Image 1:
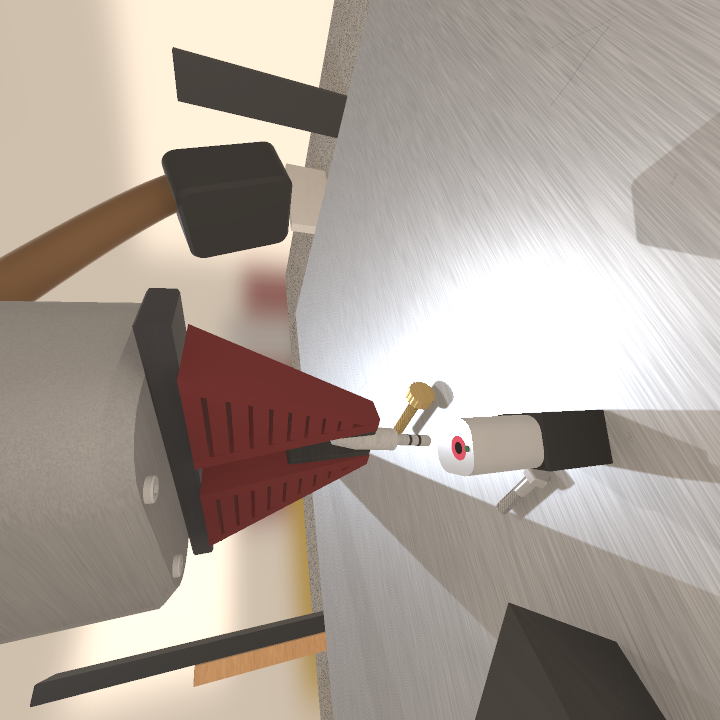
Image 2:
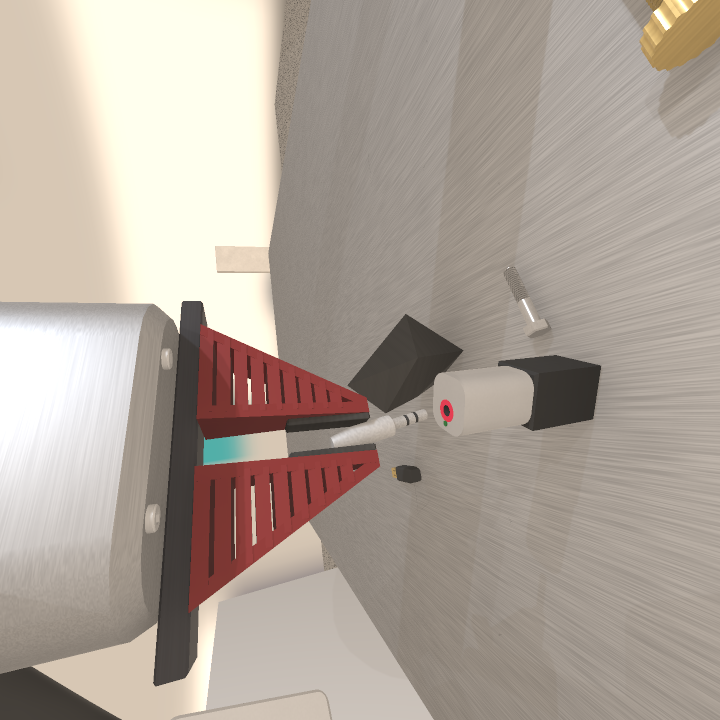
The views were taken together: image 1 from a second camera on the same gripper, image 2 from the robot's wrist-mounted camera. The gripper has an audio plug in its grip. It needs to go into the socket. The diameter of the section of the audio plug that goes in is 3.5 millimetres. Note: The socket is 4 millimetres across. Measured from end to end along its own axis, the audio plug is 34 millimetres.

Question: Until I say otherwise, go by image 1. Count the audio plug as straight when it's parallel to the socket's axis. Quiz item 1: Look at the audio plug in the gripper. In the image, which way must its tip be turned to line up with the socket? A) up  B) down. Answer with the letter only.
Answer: A
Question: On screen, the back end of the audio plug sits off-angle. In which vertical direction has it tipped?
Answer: Up
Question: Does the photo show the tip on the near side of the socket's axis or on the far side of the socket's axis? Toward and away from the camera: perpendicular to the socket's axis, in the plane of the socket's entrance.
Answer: Far side
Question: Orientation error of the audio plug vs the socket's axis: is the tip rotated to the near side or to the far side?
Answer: Far side
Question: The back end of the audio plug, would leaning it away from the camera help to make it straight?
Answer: Yes
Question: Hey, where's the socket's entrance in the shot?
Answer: (458, 447)
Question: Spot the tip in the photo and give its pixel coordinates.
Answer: (428, 440)
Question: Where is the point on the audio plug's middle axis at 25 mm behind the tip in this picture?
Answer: (361, 437)
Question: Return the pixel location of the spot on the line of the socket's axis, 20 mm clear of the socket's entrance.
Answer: (405, 452)
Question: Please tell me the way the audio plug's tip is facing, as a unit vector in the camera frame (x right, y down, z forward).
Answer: [0.90, 0.14, 0.41]
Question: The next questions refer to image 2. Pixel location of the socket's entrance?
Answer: (446, 410)
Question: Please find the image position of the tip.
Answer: (425, 413)
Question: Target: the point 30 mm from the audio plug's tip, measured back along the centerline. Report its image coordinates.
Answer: (344, 440)
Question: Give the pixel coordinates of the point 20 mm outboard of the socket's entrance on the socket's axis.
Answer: (395, 418)
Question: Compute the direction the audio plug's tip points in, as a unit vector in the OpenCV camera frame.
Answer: [0.90, -0.20, 0.39]
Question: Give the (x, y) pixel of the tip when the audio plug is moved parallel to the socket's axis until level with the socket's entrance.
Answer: (451, 409)
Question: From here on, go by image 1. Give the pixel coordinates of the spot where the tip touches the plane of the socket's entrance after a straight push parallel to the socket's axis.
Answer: (455, 438)
